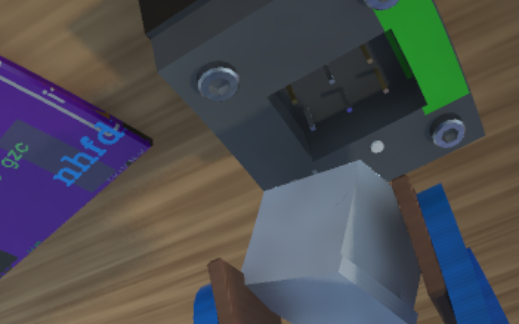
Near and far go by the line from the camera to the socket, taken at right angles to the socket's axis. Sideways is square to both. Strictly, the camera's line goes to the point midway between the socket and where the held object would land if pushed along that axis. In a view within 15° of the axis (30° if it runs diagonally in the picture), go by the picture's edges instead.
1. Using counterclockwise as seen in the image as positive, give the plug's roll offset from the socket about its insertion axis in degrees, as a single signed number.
21.8
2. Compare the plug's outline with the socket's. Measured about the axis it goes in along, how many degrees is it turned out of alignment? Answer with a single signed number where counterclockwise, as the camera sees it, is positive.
+21.8 degrees
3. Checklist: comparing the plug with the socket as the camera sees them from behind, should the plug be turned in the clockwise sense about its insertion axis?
Yes
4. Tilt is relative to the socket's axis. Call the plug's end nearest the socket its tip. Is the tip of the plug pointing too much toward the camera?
Yes
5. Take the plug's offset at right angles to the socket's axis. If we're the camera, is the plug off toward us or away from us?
away from us
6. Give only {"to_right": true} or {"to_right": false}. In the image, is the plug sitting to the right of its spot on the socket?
{"to_right": false}
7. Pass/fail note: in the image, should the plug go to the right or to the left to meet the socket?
To the right
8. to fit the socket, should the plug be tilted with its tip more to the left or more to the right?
left
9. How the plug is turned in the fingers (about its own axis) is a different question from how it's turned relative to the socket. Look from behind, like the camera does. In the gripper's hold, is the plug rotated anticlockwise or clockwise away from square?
It's rotated anticlockwise by 22.0 degrees.
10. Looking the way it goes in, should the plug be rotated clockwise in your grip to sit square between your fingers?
Yes
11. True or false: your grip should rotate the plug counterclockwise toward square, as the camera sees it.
False
